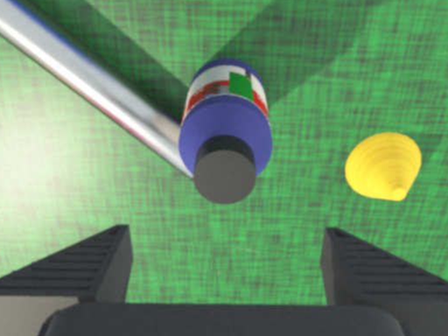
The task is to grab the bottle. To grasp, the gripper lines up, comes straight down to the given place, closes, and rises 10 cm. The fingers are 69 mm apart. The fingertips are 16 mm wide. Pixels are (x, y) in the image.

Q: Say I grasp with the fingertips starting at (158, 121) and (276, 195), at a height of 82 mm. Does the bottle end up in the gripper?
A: Yes
